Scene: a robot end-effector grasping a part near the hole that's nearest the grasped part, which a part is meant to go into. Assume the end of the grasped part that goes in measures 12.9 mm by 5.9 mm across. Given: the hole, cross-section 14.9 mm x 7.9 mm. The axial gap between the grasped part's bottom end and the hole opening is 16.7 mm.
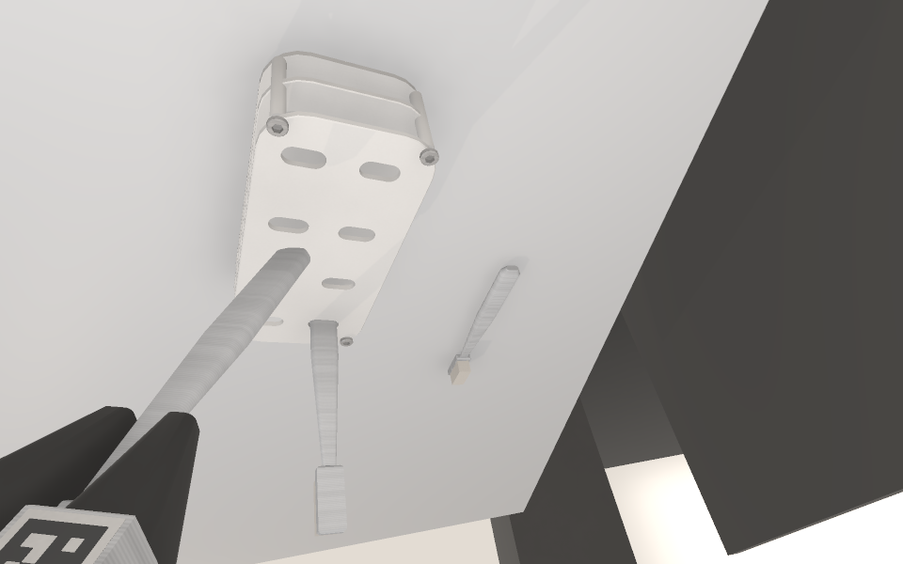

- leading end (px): (297, 252)
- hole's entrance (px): (288, 225)
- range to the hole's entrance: 21.0 cm
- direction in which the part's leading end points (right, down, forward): [0.11, -0.50, 0.86]
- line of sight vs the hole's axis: 47°
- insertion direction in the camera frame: [-0.18, -0.80, 0.58]
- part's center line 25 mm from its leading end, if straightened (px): (297, 309)
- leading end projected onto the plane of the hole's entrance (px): (296, 218)

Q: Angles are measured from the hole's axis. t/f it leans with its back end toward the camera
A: true

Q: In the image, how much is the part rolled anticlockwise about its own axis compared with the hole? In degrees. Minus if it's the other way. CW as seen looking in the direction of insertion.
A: +22

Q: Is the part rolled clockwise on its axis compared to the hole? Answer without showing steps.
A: no

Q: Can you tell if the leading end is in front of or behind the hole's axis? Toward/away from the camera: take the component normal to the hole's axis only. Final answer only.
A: in front

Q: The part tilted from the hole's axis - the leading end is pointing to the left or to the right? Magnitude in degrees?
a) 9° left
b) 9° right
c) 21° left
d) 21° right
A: d

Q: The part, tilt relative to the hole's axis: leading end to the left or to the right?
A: right
